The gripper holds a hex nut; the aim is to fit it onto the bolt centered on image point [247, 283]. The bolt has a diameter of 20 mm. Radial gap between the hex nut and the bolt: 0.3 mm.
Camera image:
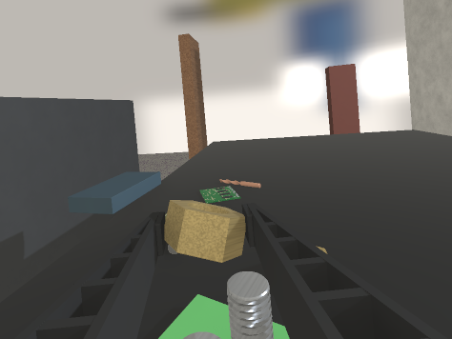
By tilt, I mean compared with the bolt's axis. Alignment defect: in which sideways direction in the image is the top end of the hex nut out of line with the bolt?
Right
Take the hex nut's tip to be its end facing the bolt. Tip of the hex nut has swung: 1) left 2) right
1
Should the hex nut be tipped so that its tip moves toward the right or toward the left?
Its tip should move toward the right.
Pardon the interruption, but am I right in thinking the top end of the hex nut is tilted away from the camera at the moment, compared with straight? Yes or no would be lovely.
Yes
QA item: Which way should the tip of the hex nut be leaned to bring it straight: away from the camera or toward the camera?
The tip should be leaned 13° away from the camera.
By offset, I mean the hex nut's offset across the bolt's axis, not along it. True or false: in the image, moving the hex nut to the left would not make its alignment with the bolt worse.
False
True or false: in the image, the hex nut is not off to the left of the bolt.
False
